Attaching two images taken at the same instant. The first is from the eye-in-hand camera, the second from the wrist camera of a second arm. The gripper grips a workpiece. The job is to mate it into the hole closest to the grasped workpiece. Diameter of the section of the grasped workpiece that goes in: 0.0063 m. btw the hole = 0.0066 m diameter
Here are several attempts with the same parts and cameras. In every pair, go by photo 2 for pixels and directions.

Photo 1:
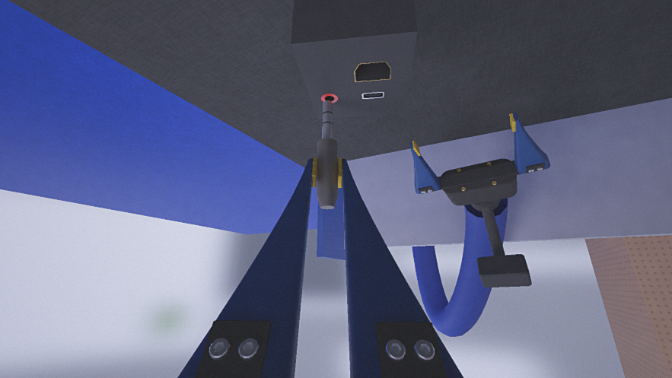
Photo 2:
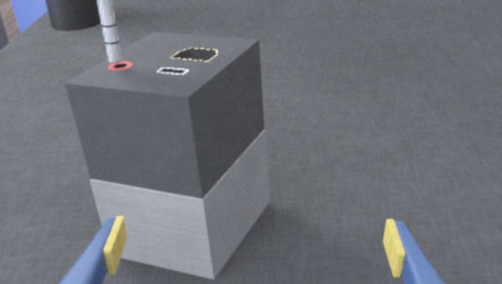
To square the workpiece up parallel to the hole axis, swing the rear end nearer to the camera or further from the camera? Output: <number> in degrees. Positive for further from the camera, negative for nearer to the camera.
-1
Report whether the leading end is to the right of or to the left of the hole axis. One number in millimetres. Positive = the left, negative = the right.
1.7
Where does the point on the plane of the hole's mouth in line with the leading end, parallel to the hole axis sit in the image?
(116, 66)

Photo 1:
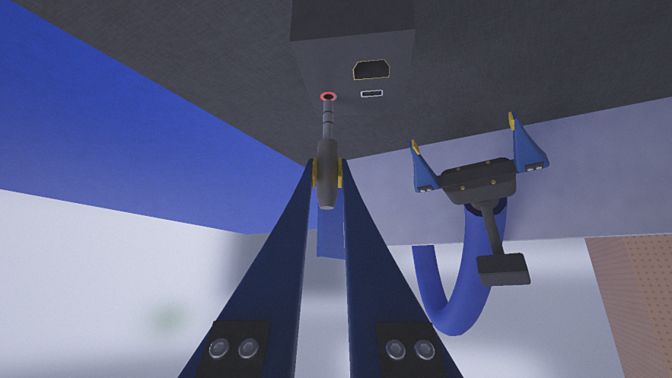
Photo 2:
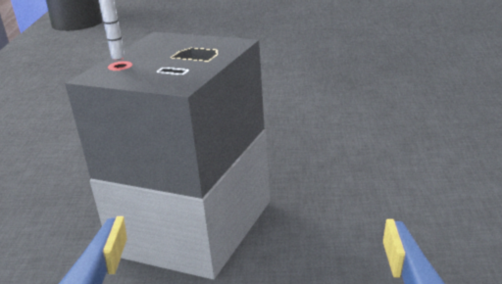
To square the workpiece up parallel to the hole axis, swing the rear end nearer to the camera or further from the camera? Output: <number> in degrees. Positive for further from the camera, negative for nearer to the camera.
0
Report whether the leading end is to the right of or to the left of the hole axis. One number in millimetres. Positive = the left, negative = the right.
0.0
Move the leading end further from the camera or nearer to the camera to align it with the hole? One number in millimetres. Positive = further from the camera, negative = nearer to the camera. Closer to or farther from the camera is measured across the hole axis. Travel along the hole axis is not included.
0.0
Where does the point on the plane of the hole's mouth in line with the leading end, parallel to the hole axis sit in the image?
(120, 65)

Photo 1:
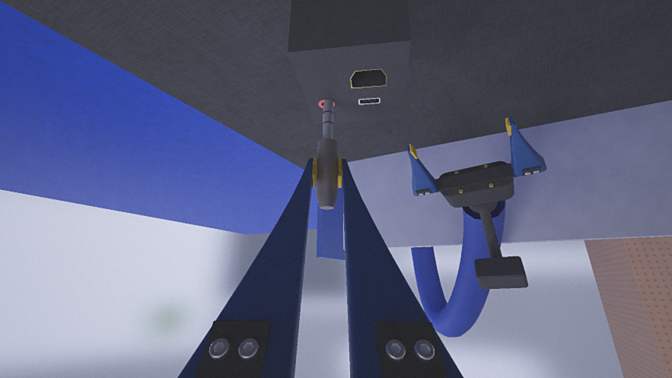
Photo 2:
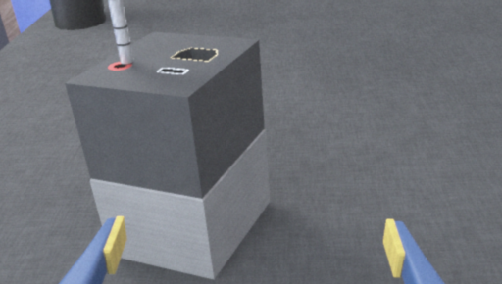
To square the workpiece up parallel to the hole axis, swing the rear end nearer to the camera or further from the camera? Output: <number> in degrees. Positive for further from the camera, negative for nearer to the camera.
0
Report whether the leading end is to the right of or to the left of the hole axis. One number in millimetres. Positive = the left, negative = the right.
-3.6
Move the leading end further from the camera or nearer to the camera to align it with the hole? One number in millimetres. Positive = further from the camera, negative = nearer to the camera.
-1.7
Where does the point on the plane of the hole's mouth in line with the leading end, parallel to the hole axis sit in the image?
(127, 63)

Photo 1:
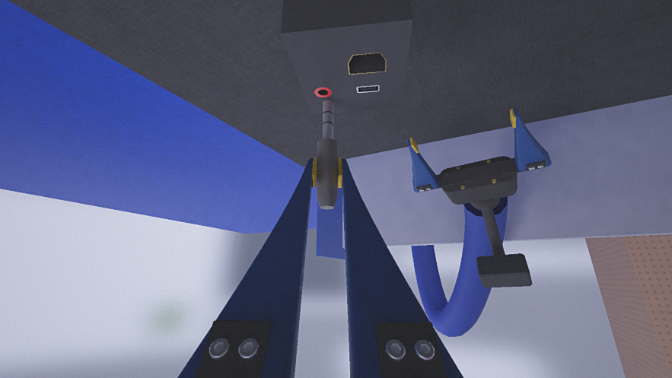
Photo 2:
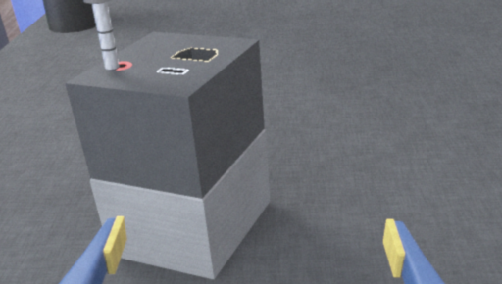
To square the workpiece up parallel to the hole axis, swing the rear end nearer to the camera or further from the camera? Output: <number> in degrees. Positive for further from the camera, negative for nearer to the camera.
0
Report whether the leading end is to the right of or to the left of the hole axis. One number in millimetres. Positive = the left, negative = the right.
3.7
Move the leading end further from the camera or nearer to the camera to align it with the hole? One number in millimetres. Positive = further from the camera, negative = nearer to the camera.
7.7
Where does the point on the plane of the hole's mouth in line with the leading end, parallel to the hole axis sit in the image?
(113, 72)
